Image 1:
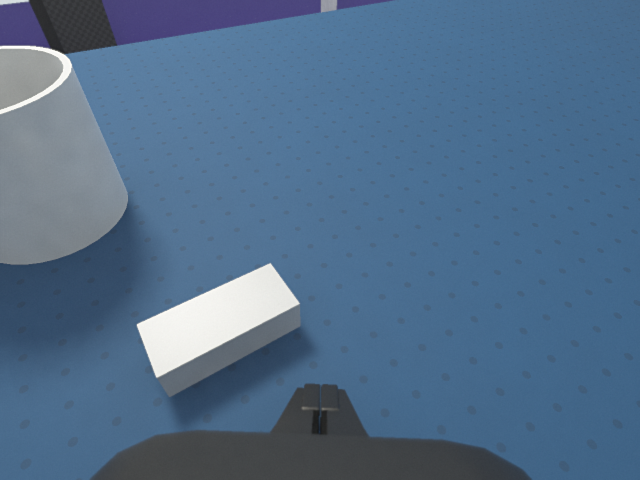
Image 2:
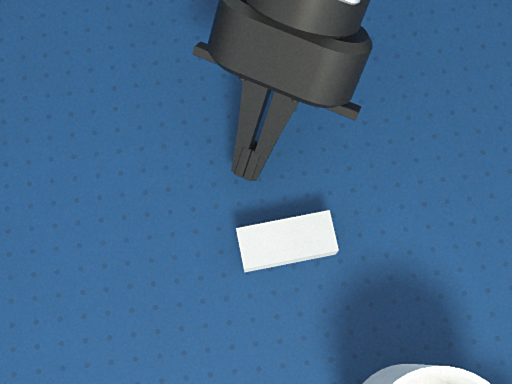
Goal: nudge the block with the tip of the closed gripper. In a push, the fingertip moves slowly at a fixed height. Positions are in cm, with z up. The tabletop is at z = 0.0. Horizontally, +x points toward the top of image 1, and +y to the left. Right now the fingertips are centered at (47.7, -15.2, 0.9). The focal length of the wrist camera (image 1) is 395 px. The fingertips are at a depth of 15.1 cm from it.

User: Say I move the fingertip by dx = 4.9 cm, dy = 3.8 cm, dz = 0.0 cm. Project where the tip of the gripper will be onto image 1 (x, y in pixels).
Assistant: (238, 297)

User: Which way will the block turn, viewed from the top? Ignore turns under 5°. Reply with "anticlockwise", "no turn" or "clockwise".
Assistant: anticlockwise

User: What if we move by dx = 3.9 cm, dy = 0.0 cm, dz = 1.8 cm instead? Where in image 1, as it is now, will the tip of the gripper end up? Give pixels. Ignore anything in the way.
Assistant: (320, 290)

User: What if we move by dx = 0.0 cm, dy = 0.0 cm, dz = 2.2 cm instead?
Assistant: (321, 377)

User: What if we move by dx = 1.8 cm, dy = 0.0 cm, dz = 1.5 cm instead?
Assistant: (320, 339)
